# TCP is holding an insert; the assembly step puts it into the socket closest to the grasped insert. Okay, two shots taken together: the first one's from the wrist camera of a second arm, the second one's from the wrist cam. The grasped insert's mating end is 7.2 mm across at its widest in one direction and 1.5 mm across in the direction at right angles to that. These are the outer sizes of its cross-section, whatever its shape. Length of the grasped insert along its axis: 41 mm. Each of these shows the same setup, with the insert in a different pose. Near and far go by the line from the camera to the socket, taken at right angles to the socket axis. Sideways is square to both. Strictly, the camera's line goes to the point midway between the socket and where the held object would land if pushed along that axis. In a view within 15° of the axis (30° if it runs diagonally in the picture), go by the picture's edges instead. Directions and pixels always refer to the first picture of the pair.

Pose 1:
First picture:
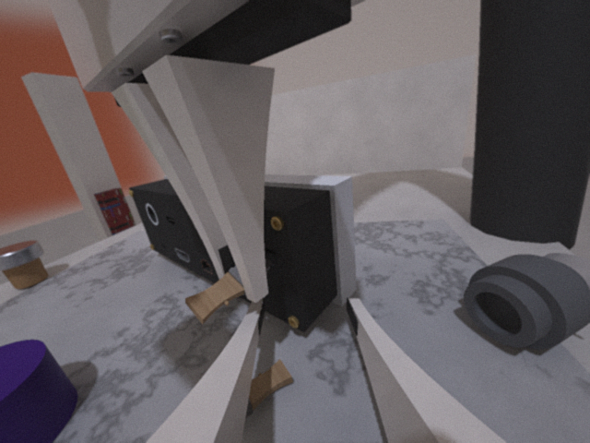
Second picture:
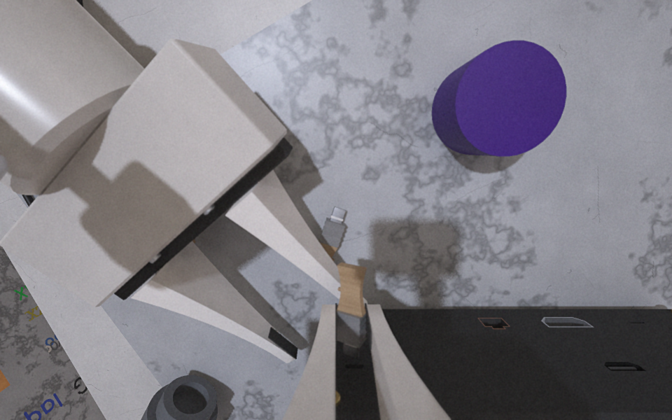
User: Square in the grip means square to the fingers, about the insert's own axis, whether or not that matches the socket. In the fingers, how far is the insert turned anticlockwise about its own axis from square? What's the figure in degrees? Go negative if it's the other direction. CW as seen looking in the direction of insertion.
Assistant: -28
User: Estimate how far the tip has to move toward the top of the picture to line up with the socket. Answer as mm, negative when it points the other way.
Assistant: 3.5
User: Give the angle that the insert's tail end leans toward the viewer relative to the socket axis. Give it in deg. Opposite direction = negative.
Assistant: 0
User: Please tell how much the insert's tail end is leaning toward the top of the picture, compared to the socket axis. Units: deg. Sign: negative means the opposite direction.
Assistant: 0

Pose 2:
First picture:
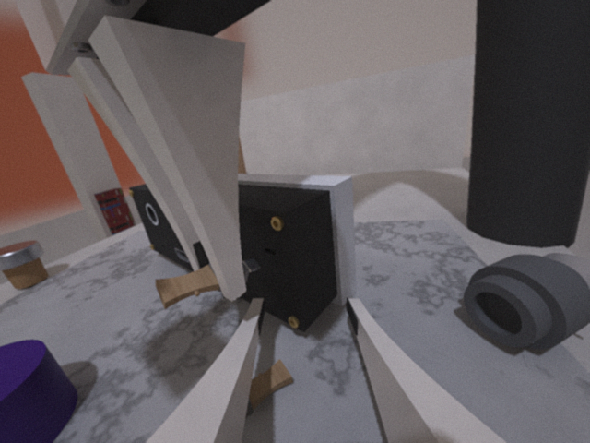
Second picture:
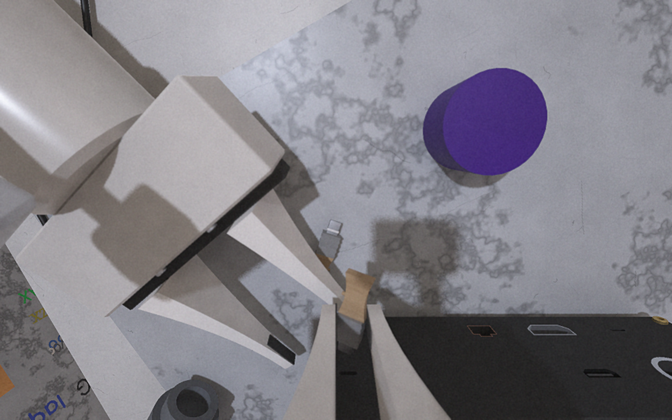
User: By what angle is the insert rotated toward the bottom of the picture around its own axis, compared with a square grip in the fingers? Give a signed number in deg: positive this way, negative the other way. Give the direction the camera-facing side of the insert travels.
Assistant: 24
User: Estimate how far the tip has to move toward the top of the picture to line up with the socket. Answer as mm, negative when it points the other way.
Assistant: 1.3
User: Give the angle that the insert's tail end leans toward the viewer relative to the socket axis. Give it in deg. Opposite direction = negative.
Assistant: 0
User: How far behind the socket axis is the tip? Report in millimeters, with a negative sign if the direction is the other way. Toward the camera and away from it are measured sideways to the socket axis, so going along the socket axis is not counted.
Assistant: -1.0
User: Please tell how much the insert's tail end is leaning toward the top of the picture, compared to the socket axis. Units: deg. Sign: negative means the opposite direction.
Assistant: 14
